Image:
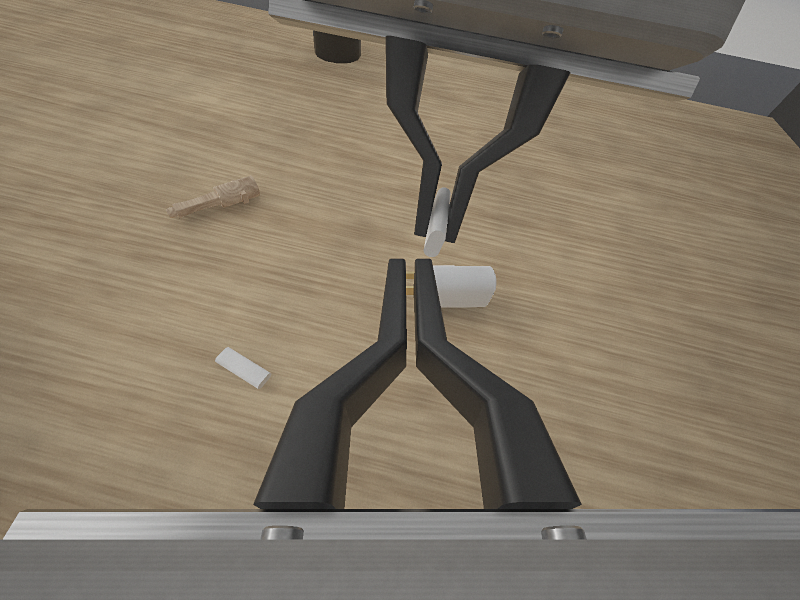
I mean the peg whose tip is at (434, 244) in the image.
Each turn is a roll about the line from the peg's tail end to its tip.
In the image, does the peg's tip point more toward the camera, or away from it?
Toward

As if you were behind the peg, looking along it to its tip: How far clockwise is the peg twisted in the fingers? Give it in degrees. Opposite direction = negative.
-9
